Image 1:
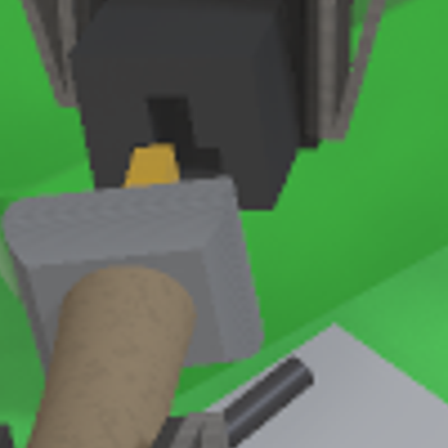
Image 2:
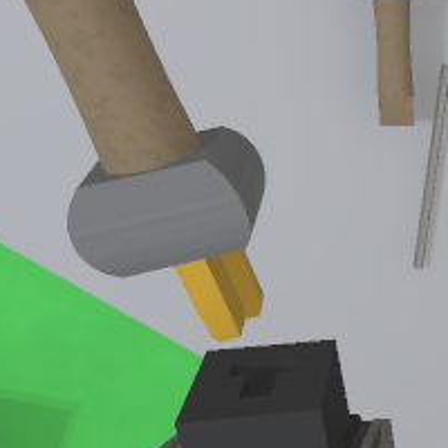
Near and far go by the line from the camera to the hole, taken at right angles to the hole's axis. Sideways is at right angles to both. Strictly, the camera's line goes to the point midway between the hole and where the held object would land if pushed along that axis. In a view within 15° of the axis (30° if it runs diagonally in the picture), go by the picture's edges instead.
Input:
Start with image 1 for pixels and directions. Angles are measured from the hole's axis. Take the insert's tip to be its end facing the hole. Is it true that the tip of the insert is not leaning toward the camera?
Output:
Yes
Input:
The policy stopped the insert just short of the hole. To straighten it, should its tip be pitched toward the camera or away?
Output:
Its tip should be pitched toward the camera.
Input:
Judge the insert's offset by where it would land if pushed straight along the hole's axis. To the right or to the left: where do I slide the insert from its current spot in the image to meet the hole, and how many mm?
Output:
To the left, 1 mm
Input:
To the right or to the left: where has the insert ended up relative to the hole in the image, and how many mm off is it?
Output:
To the right, 1 mm
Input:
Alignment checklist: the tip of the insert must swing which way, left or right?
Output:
right
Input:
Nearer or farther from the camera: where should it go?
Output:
farther
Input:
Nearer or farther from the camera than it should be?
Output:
nearer
